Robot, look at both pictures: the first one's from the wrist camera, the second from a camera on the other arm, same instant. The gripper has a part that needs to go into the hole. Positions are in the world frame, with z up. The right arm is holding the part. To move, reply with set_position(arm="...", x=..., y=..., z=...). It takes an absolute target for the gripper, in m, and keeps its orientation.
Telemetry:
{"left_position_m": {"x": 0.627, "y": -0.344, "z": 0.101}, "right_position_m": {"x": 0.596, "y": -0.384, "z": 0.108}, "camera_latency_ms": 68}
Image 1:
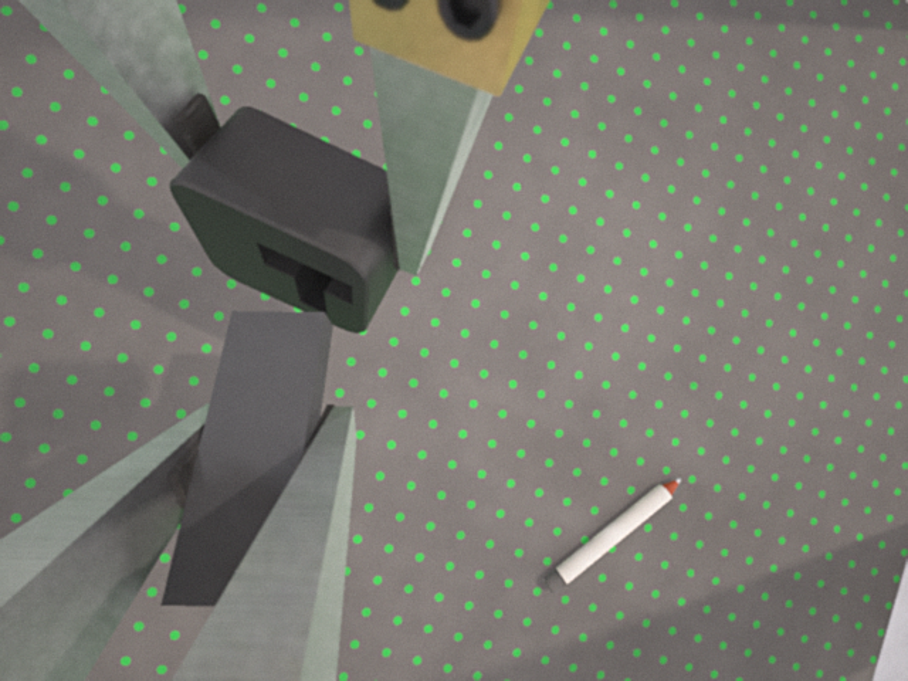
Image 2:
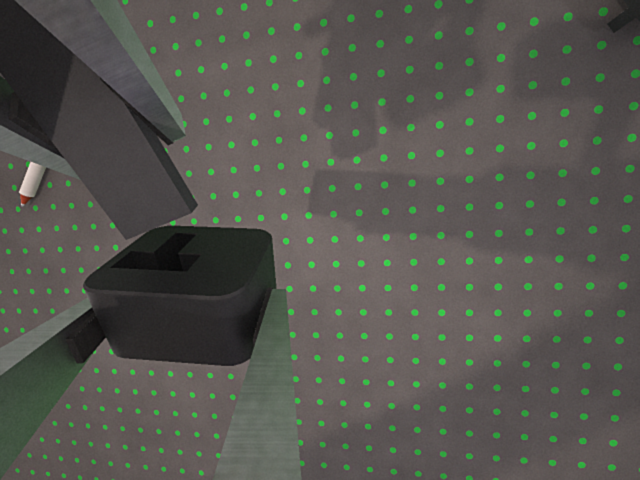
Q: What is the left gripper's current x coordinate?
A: 0.627
